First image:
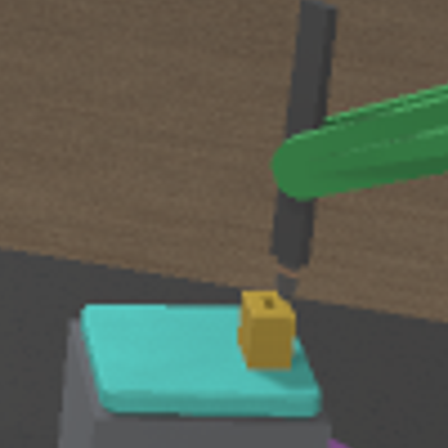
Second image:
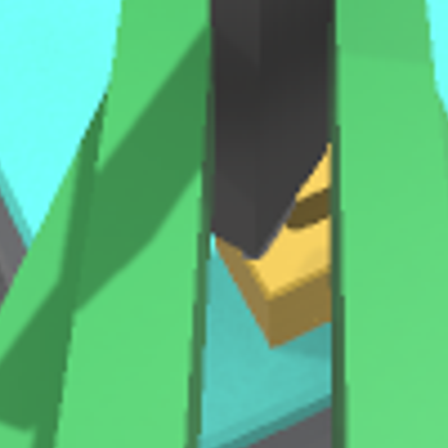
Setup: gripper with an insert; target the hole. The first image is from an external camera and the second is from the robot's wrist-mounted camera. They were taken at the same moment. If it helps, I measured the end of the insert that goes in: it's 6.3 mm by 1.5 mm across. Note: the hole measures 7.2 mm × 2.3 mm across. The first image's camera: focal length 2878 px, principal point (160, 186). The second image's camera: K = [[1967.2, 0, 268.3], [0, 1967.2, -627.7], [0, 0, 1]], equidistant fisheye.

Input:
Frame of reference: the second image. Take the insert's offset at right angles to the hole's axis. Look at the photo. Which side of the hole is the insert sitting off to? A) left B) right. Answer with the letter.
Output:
A

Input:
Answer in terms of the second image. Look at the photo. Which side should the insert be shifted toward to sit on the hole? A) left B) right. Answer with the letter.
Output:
B

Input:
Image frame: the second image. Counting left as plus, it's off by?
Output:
4.3 mm

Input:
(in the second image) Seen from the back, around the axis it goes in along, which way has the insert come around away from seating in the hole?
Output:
Counterclockwise

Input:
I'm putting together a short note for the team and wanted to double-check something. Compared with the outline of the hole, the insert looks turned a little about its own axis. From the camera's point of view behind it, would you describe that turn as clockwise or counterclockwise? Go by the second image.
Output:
Counterclockwise

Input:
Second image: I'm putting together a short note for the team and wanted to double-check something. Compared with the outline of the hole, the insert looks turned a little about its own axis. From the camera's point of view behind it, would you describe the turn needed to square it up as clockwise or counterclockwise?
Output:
Clockwise

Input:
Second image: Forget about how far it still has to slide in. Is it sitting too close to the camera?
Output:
Yes

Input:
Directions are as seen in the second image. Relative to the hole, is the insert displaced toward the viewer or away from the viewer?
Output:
Toward the viewer

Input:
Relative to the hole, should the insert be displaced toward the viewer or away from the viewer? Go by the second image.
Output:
Away from the viewer

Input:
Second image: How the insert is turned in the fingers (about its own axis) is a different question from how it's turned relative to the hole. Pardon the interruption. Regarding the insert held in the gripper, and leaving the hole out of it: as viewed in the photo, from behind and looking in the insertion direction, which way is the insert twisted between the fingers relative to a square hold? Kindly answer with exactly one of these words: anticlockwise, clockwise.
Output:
clockwise

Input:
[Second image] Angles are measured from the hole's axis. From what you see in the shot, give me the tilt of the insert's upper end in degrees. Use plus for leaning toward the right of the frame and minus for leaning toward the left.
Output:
2°

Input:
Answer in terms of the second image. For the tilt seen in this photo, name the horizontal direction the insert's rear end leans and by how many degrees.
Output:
Right, 2°
